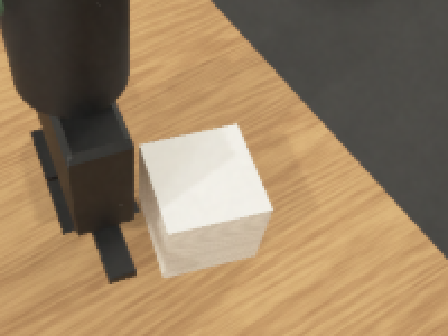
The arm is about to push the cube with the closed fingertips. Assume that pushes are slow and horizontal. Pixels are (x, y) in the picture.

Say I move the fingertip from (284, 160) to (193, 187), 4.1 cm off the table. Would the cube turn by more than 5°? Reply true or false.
false

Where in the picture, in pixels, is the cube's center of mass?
(199, 202)

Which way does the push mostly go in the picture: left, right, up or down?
left
